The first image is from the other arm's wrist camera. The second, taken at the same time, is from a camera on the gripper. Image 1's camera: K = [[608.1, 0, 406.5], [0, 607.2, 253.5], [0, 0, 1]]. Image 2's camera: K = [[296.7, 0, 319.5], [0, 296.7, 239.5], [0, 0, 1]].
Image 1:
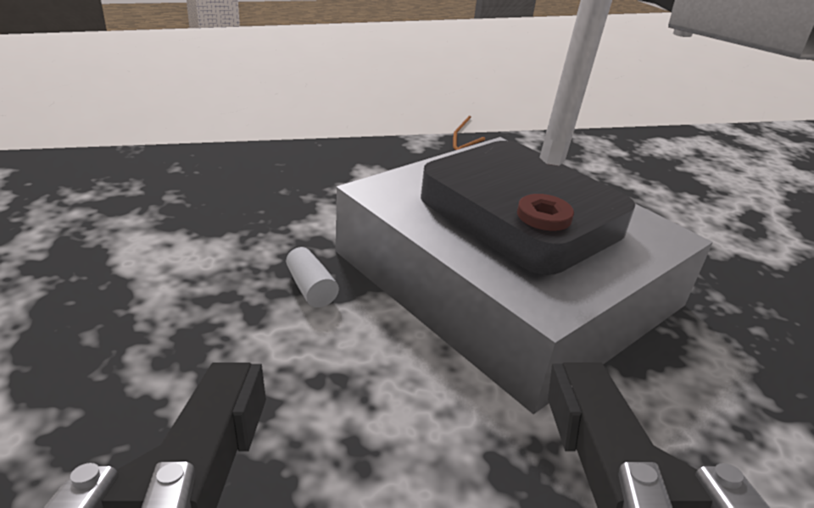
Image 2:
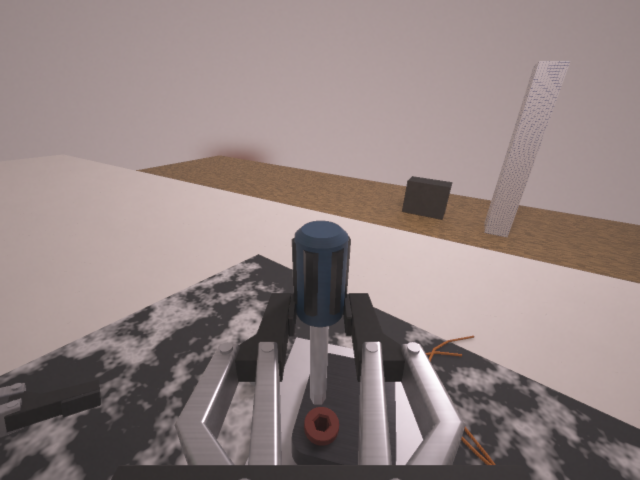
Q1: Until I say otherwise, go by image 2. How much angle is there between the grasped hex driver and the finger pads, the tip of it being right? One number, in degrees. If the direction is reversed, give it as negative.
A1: -1
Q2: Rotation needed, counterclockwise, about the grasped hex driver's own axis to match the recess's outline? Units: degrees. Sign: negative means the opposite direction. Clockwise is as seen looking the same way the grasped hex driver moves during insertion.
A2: -12
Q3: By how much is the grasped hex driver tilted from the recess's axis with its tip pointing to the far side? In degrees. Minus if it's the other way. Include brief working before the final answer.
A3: If it were straight, the grasped hex driver would be seen about 36° from end-on
It's seen about 34° from end-on
Its upper end leans 36 - 34 = 2° to the near side, so its tip points to the far side
Answer: +2
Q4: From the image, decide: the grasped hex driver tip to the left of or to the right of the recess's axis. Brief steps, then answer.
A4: Tip at (318, 398), recess at (321, 422)
Gap along the axis ≈ 20.8 mm
Pushed straight in, it lands at (316, 421)
Its miss has a component of 5.6 px left
Scale that way ≈ 1.62 px/mm
Offset = 5.6 / 1.62 = 3.5 mm
Answer: left
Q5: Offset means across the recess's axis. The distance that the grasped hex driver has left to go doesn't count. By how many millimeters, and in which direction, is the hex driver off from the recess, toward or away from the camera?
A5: 0.8 mm away from the camera
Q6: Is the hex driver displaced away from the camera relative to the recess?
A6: Yes
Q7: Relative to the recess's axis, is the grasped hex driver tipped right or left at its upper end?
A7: left
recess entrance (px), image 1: (546, 206)
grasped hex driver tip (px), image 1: (551, 160)
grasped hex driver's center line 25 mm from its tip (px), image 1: (569, 97)
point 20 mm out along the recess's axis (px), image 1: (558, 160)
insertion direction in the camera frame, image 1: [-0.08, 0.82, 0.56]
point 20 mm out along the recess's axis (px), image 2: (323, 401)
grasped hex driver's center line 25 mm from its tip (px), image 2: (318, 370)
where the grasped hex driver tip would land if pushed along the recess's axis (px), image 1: (540, 208)
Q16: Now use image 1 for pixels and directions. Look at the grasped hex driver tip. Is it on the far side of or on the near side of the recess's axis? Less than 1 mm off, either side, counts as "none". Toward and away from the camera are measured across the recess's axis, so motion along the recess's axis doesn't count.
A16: near side
